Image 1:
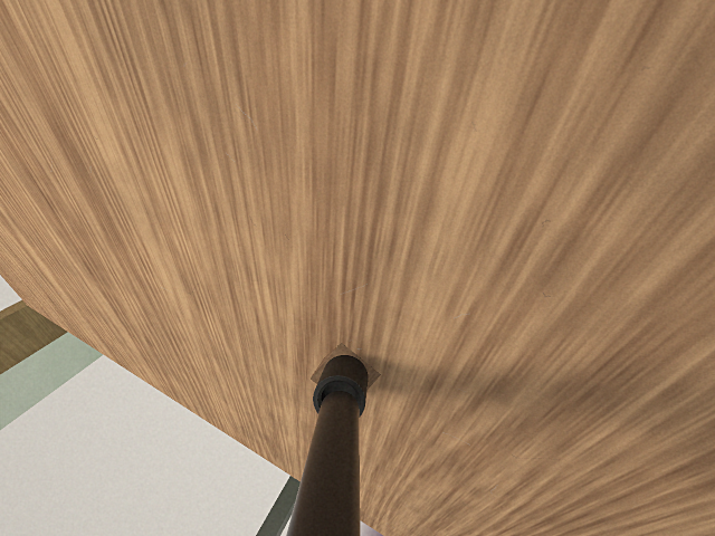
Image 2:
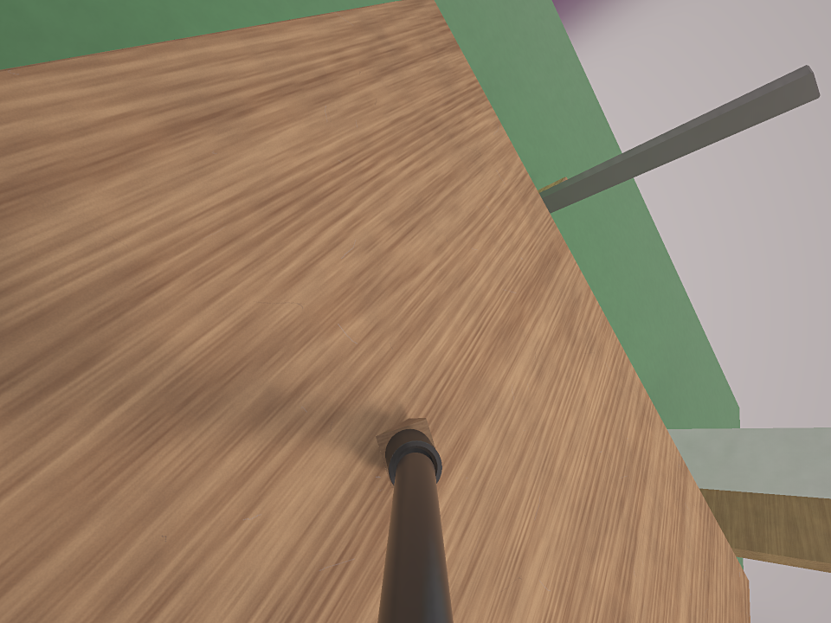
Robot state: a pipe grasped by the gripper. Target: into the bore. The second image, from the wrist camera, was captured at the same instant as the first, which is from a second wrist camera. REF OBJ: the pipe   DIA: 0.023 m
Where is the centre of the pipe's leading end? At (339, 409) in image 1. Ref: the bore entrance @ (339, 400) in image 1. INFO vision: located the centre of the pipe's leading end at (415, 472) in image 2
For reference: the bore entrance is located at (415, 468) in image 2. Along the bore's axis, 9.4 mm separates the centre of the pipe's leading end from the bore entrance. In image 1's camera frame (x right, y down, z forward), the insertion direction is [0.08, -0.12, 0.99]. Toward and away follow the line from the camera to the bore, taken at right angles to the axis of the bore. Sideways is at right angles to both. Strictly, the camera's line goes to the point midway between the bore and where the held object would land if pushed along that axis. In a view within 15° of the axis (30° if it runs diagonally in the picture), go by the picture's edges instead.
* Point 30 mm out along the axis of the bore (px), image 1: (330, 432)
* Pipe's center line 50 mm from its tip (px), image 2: (415, 514)
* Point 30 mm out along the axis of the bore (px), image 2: (423, 486)
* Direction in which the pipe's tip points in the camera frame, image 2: [0.00, 0.00, 1.00]
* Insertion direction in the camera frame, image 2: [-0.14, 0.06, 0.99]
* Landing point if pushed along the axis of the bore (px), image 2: (413, 466)
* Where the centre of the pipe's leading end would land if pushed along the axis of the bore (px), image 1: (341, 401)
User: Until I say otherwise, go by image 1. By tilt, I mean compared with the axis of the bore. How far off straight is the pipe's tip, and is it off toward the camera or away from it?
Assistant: 8.0°, away from the camera
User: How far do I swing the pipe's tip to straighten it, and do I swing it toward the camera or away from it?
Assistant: 8.0°, toward the camera
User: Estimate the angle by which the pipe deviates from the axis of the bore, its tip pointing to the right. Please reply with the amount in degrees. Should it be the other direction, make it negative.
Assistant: -2.9
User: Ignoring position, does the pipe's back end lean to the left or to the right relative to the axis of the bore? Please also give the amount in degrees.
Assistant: Right, 2.9°
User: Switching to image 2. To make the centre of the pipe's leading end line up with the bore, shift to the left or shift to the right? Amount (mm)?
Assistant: Right, 1 mm
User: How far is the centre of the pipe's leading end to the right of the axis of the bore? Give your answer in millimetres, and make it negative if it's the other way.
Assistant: -1
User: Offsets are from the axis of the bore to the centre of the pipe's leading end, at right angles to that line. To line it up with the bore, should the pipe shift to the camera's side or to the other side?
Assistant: the other side
